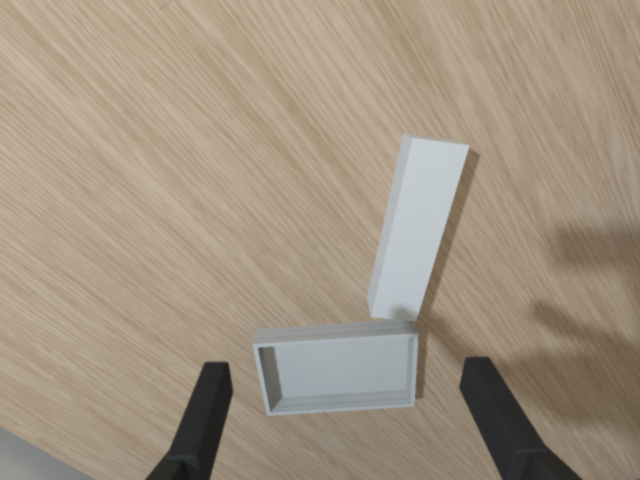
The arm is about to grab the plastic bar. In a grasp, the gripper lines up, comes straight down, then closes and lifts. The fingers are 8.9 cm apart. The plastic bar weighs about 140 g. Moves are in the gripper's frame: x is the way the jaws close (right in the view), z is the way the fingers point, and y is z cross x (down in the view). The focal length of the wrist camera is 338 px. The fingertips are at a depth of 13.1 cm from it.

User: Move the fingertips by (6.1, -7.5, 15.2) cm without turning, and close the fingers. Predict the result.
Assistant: It slips out as the fingers close.

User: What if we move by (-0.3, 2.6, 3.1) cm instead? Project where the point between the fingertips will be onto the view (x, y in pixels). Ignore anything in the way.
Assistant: (334, 364)

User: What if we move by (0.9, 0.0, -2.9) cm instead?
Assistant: (384, 447)

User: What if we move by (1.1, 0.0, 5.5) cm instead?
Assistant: (358, 294)

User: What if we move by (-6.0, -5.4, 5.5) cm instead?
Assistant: (210, 200)

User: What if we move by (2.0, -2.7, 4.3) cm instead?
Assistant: (381, 260)

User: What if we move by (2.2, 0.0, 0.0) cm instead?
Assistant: (402, 374)

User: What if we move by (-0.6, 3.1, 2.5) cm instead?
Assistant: (328, 382)

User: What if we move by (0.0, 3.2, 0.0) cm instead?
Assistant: (345, 431)
